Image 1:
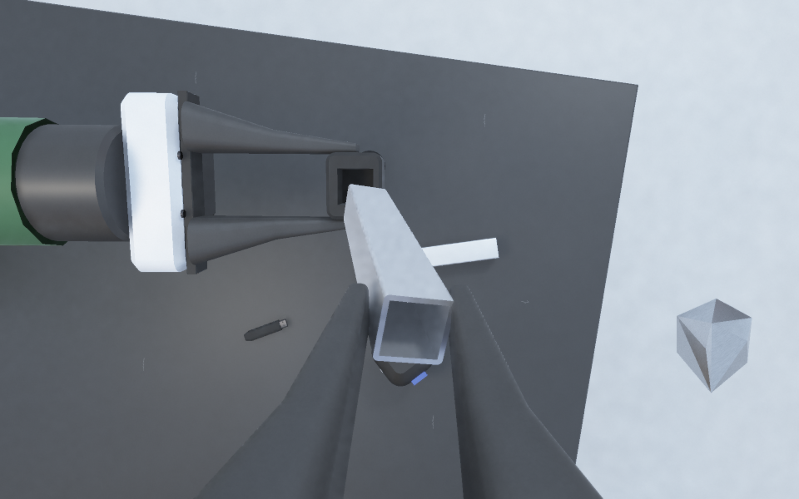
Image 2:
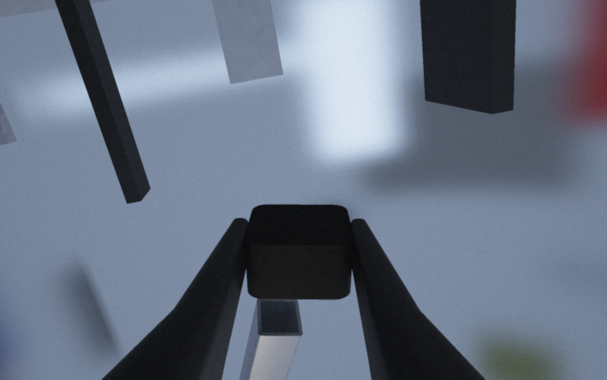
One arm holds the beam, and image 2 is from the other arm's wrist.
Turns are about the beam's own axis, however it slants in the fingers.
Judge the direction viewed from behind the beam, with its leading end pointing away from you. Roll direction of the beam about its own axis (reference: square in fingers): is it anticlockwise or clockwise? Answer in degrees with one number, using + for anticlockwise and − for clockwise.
-11
